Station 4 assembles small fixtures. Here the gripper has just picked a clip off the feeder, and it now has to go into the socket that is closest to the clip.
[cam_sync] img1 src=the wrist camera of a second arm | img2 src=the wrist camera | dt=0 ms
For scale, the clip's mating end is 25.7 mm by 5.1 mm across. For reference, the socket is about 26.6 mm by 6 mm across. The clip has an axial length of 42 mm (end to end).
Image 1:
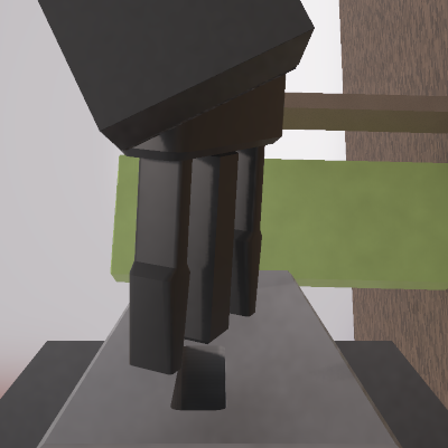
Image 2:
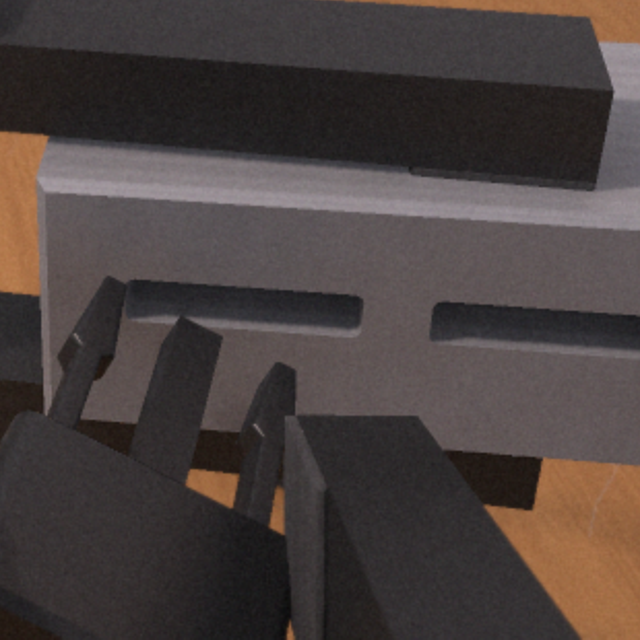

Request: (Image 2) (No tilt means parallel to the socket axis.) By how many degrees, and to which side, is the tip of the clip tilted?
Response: 7° to the right

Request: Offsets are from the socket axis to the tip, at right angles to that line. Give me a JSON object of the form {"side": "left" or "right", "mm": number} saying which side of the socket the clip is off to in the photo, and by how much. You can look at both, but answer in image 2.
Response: {"side": "left", "mm": 5.2}

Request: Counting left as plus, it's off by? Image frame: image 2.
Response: 5.2 mm

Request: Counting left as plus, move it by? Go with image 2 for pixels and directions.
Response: -5.2 mm

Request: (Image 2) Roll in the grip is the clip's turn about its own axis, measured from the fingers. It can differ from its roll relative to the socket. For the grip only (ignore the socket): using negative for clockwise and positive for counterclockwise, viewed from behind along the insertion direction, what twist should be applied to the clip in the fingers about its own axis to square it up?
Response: 23°

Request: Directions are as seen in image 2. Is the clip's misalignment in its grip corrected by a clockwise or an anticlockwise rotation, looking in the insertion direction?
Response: Anticlockwise

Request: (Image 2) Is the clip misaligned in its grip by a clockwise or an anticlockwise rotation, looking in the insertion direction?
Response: Clockwise

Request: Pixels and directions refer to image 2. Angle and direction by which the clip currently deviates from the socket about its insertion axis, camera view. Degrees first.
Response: 24° clockwise

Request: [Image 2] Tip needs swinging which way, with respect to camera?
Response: Away from the camera.
